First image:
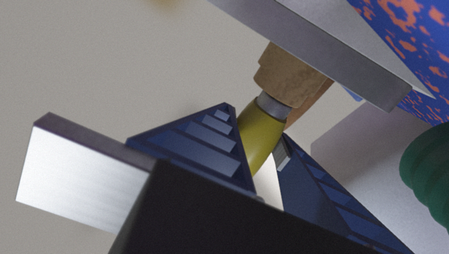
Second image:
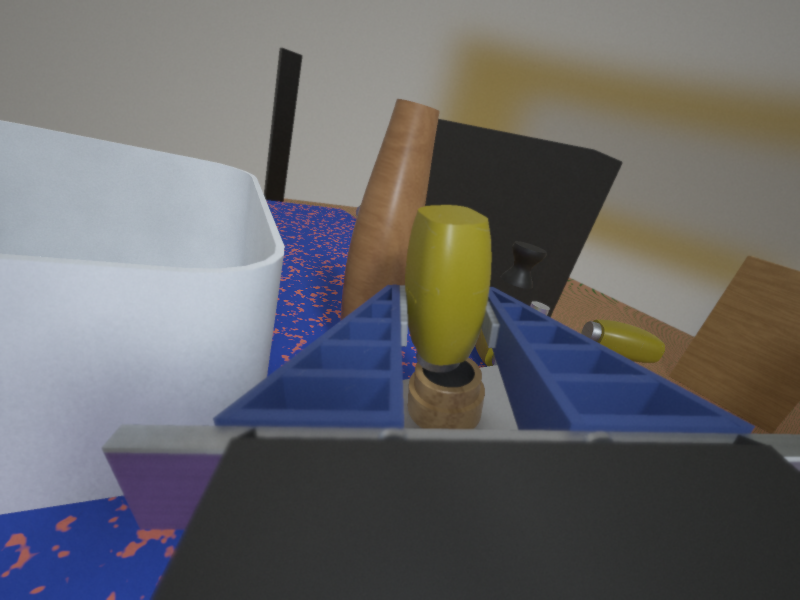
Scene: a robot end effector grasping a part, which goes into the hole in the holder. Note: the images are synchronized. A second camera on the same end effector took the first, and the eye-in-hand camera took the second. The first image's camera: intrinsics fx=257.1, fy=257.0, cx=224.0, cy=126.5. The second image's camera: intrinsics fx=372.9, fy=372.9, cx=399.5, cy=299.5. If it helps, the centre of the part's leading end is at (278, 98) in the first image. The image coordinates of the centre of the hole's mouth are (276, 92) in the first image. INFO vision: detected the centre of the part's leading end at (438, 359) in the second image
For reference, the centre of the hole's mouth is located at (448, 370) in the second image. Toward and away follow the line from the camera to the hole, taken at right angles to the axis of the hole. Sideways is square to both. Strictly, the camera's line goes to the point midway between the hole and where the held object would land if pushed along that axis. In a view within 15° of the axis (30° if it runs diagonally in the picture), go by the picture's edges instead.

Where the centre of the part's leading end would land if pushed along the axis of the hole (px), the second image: (437, 365)
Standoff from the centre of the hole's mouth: 0.26 cm
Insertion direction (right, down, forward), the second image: [-0.03, 0.89, 0.46]
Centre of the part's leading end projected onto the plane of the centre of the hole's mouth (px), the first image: (281, 93)
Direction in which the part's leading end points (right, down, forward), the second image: [-0.03, 0.89, 0.46]
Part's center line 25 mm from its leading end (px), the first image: (250, 138)
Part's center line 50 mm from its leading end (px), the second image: (450, 228)
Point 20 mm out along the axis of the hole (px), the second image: (453, 323)
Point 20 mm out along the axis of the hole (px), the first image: (252, 126)
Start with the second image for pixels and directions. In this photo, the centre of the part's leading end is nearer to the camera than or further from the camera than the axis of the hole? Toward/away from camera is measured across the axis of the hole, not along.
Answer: Further
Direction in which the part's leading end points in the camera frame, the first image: [0.49, -0.78, -0.40]
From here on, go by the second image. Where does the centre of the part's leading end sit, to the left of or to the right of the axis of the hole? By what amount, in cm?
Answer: Left, 0.41 cm
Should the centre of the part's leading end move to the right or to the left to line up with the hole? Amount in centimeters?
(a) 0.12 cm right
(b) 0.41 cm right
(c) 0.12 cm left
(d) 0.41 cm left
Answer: b
